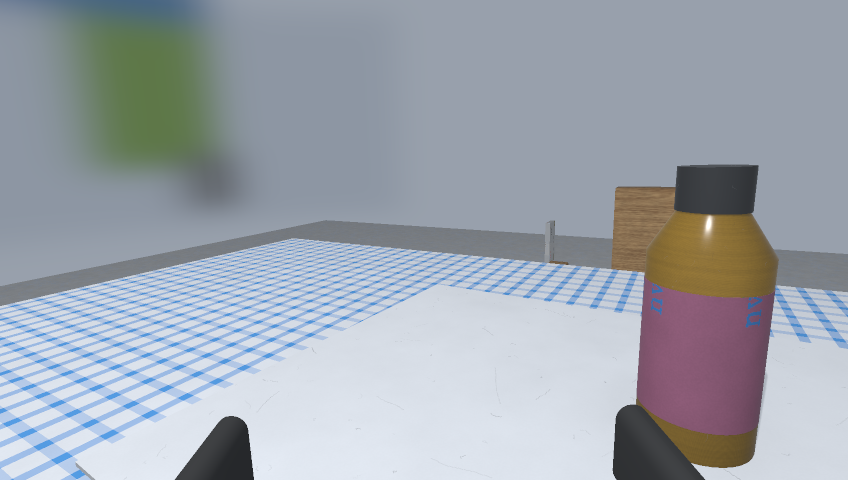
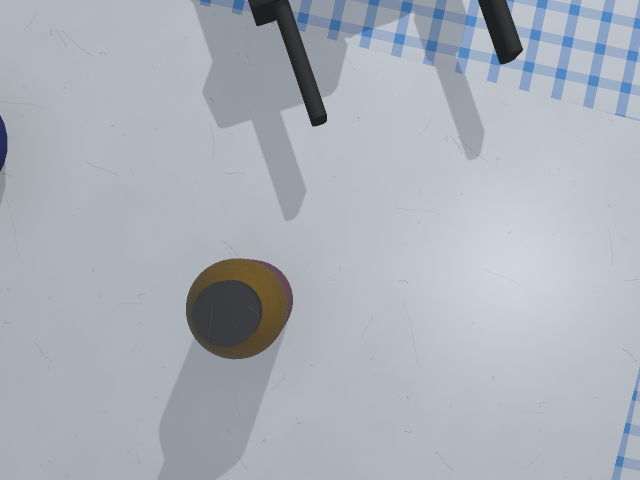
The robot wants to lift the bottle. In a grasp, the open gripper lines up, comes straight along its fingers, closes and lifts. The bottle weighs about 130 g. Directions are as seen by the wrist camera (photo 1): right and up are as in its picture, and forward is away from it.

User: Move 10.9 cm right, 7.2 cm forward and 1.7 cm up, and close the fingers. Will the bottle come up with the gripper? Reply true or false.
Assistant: true

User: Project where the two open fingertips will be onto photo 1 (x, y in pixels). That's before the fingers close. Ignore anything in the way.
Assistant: (569, 333) and (794, 326)

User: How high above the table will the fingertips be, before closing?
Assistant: 5.2 cm
